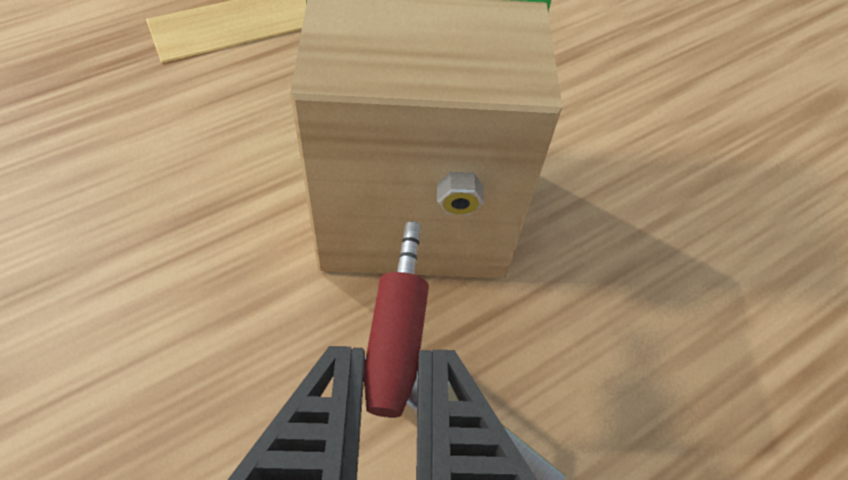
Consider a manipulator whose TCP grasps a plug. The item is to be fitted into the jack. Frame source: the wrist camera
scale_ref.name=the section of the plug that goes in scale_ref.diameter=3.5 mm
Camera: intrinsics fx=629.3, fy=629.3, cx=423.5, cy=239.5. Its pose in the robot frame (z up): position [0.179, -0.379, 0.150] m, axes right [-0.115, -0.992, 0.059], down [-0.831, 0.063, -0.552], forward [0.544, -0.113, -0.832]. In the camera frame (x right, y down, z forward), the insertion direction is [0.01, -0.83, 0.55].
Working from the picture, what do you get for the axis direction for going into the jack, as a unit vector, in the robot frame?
[0.99, -0.13, 0.00]
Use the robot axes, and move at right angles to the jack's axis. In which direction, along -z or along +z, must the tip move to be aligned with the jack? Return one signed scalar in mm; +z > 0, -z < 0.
-0.7
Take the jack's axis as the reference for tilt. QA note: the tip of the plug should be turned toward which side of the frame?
Left
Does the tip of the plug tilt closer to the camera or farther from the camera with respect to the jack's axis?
Closer
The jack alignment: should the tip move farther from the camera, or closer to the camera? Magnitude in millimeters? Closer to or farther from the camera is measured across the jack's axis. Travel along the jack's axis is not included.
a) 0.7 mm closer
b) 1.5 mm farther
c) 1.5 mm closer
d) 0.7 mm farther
b
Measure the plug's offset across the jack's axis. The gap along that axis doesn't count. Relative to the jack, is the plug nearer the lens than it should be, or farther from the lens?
Nearer
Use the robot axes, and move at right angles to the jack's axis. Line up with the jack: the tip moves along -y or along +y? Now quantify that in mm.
-y, 10.0 mm
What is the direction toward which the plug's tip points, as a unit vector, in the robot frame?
[0.97, -0.23, 0.06]
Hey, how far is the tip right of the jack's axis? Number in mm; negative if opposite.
-10.0
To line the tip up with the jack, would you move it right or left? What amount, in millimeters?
Right, 10.0 mm
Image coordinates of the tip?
(413, 224)
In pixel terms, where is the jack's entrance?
(460, 203)
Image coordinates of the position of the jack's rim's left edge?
(451, 203)
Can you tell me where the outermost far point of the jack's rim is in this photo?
(460, 209)
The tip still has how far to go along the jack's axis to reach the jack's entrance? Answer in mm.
6.5 mm
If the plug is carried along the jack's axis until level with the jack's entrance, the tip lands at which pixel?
(414, 199)
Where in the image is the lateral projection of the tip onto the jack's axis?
(461, 228)
